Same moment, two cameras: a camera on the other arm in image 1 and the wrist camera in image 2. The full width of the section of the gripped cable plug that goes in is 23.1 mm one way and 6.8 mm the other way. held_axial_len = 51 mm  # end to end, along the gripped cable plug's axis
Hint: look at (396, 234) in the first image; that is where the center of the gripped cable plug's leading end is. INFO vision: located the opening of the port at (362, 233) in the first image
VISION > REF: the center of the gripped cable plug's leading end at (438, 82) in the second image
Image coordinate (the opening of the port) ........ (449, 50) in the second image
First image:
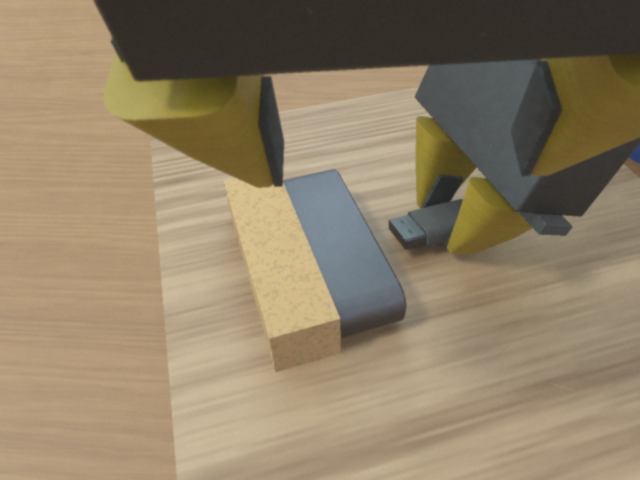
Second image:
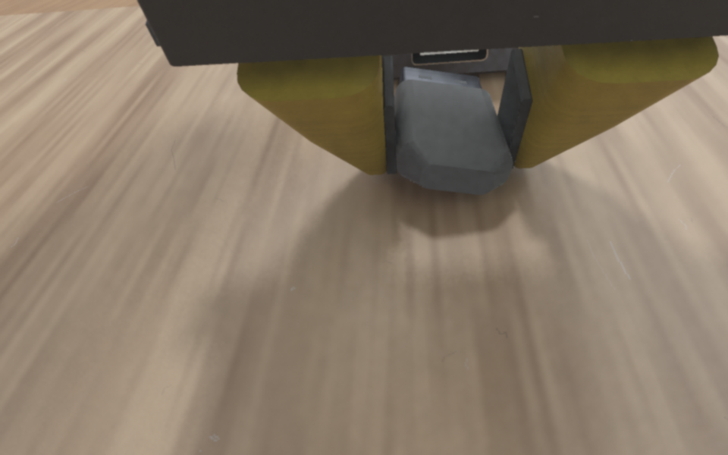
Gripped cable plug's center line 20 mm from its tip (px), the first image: (430, 225)
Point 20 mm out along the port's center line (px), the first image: (396, 224)
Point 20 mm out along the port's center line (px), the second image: (456, 77)
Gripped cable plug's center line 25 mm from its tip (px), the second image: (446, 123)
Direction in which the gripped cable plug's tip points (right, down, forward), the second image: [0.02, -0.65, 0.76]
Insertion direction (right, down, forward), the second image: [0.02, -0.65, 0.76]
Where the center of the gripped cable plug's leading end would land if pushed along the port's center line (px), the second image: (433, 58)
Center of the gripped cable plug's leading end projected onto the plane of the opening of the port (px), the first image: (365, 242)
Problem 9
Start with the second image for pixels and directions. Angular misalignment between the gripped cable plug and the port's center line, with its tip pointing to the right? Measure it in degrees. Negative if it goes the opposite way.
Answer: 0
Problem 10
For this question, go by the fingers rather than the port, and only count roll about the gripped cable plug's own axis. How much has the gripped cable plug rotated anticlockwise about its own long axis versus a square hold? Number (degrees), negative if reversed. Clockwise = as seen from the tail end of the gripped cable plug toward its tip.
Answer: -11
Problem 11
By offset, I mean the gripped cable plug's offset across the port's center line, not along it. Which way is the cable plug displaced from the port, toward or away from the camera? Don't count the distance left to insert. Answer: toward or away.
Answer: away
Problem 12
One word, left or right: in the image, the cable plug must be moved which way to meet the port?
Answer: right
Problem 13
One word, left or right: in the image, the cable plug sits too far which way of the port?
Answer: left
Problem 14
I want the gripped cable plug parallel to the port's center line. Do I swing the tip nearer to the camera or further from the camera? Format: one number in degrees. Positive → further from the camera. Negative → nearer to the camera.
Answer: 0
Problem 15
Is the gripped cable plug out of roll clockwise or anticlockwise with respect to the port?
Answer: Clockwise
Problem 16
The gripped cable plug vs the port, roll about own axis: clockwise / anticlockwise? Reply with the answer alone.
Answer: Clockwise
